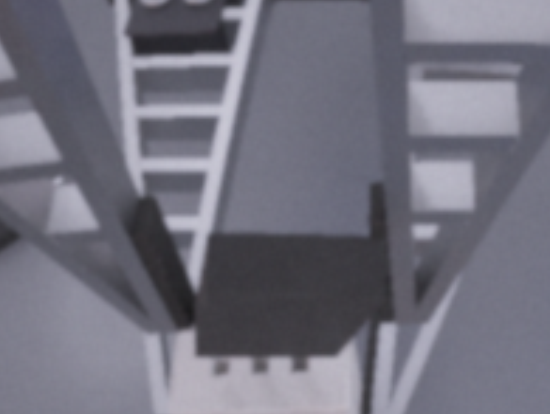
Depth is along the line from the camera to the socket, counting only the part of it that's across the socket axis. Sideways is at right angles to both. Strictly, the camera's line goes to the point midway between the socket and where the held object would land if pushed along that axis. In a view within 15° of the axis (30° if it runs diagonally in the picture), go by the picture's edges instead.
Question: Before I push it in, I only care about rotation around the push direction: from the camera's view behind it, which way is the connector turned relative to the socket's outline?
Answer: Counterclockwise
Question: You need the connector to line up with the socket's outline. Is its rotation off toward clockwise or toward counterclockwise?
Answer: It's off toward counterclockwise.
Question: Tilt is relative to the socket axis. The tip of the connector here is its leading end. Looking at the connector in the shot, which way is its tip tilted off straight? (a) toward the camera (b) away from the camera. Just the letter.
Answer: b
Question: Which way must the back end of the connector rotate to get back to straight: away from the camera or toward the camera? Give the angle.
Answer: Away from the camera, 19°
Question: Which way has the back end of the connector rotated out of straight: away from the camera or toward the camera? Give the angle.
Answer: Toward the camera, 19°
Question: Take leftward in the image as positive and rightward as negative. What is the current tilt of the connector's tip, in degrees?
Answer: 10°
